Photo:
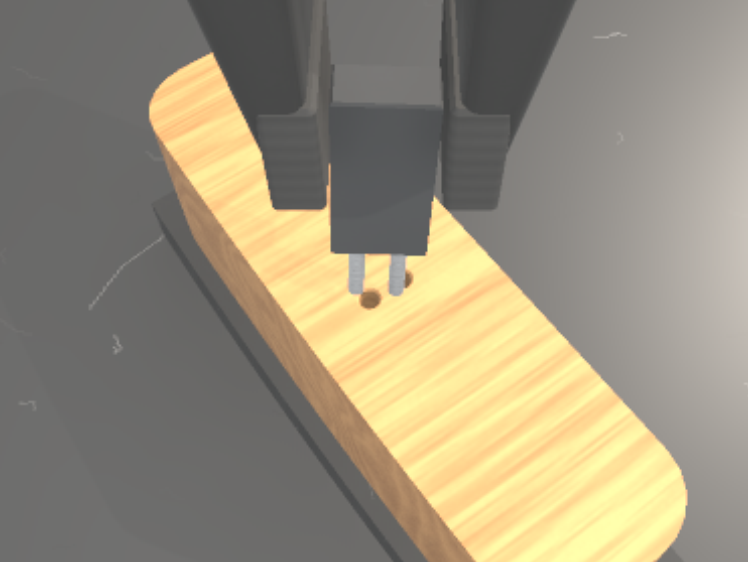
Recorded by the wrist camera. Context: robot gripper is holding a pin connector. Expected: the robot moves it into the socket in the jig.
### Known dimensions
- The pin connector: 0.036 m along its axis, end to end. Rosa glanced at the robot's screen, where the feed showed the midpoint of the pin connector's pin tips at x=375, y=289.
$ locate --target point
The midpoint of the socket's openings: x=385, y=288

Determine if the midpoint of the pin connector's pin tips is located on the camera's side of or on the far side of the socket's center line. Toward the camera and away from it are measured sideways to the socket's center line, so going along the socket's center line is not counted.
camera's side

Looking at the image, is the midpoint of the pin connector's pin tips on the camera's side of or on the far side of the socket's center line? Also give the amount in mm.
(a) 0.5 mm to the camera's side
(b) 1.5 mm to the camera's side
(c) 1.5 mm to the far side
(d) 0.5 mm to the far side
b

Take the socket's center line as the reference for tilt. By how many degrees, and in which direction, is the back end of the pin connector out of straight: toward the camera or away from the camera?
3°, away from the camera

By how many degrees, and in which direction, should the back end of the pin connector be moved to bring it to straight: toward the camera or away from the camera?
3°, toward the camera

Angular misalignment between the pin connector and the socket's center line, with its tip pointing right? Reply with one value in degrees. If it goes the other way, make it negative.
-5

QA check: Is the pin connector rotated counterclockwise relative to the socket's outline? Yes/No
No

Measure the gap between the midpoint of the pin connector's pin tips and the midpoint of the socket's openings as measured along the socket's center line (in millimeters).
2.5 mm

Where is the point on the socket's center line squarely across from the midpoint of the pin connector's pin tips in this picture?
x=384, y=278

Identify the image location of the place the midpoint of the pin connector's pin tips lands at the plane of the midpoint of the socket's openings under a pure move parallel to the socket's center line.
x=377, y=299

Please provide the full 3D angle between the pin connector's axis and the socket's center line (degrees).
6°
